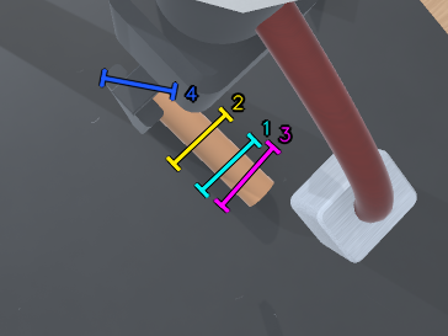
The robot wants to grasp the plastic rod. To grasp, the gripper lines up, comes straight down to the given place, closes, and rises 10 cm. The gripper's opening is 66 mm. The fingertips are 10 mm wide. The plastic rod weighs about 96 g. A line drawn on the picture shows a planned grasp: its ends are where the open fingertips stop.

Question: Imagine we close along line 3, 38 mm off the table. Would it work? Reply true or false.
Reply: false
